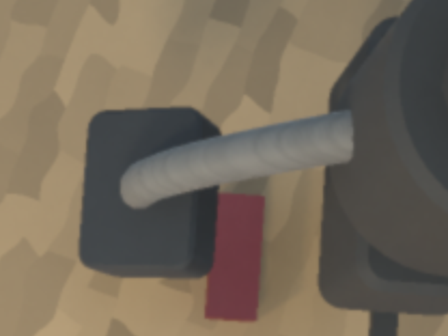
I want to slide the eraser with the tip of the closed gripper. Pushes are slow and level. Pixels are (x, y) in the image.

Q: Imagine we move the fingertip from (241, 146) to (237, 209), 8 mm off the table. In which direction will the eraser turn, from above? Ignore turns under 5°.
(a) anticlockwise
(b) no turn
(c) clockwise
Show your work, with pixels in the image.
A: In the image, it goes mostly down.
The center of mass is at (234, 257).
The push's line passes through the center of mass.
Pushing down, through the center of mass, slides it with almost no turn.
Answer: b
